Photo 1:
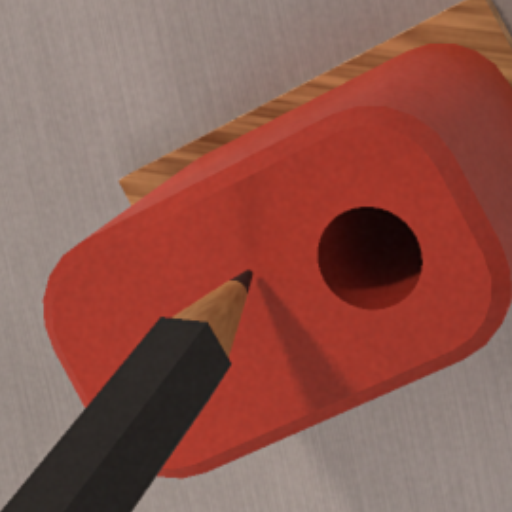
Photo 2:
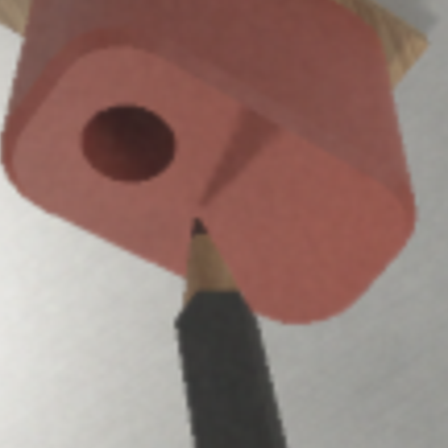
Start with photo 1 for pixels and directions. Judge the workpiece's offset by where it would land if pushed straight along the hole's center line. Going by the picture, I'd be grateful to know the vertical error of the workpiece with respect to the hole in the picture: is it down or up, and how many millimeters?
Down, 2.2 mm
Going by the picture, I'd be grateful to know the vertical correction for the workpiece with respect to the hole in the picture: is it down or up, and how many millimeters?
Up, 2.2 mm
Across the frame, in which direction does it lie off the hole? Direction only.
left
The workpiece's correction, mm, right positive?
12.0 mm
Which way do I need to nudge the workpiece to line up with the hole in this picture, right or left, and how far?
Right, 12.0 mm
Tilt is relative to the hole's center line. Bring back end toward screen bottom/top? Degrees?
Toward screen top, 6°
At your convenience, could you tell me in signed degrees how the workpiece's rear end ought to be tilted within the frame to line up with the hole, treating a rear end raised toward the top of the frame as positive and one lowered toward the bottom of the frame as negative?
+6°
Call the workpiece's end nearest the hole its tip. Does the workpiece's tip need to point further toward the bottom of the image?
Yes
